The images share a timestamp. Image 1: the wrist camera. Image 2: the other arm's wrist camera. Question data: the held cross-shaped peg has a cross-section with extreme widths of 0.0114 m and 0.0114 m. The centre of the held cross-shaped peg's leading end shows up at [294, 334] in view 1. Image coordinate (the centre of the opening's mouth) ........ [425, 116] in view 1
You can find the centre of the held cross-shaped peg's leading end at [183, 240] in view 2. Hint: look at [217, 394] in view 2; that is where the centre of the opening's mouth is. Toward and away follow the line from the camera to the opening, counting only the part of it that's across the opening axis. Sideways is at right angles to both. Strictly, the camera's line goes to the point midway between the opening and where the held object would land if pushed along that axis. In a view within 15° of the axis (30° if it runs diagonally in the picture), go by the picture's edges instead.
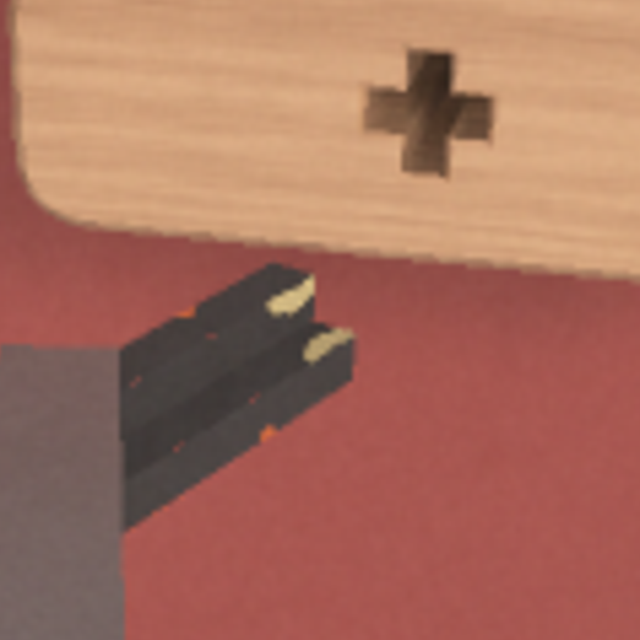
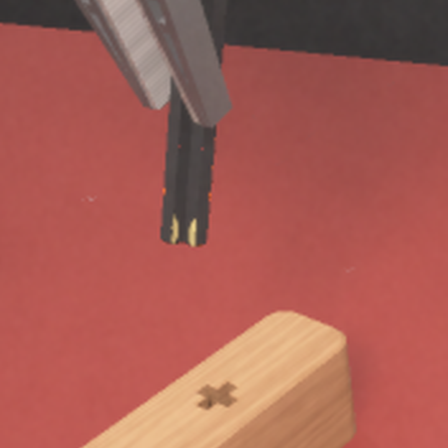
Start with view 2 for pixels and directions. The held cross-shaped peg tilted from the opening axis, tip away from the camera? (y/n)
no
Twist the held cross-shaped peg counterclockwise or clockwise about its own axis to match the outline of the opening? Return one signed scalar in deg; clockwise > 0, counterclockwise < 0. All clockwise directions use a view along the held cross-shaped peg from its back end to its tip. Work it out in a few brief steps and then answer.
Across its tip, its midline runs from [167, 243] to [199, 238]
Matched to the opening, that would run from [168, 243] to [199, 237]
So it's rolled about 2° clockwise
=> -2
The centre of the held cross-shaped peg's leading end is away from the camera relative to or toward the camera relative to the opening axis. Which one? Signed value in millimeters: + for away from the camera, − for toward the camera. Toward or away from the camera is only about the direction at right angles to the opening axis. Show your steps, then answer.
View 2: tip at [183, 240], opening at [217, 394]
View 1: tip at [294, 334], opening at [425, 116]
Let g be the gap along the axis, d the offset away from view 2's camera, and s the offset to the right in view 2
s ≈ -0.4 mm
In view 2 it looks 37.4 mm out along the axis: 0.8 g + 0.6 d = 37.4
In view 1 it looks 18.8 mm out along the axis: 0.35 g + 0.91 d - 0.21 s = 18.8
Solving: g = 44.0 mm, d = 3.6 mm
=> 3.6
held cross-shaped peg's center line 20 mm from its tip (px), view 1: [140, 429]
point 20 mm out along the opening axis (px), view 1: [382, 191]
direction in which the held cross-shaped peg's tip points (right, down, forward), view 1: [0.59, -0.42, 0.69]
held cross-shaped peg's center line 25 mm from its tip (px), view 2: [191, 135]
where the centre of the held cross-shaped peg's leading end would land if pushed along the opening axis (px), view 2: [214, 387]
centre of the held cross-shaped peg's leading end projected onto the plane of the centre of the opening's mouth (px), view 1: [404, 145]
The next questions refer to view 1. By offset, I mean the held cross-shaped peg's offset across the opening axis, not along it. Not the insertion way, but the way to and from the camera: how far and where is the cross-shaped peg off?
3.4 mm too far from the camera
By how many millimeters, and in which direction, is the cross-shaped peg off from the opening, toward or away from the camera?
3.4 mm away from the camera
